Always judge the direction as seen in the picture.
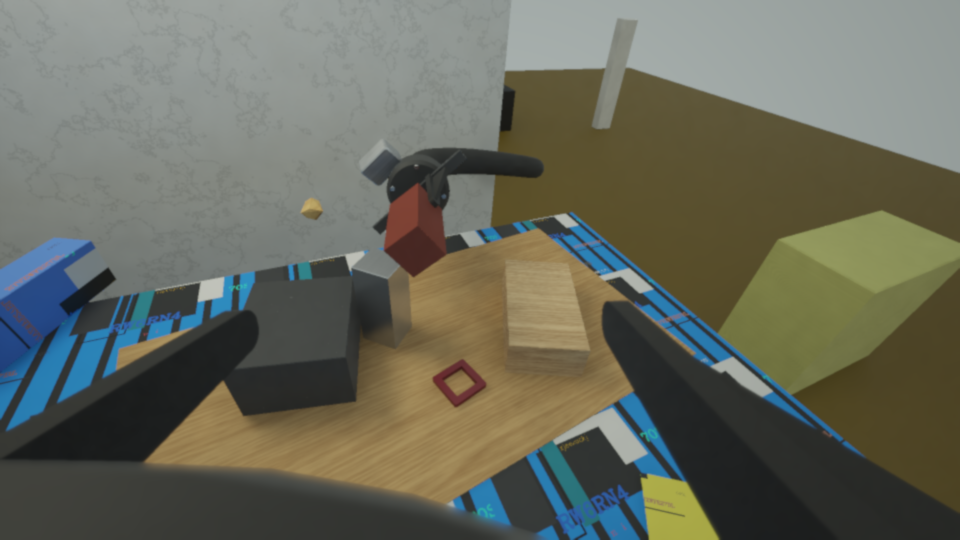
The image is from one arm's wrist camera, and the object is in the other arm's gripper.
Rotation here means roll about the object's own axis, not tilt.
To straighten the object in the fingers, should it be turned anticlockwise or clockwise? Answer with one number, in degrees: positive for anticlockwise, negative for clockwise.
+3
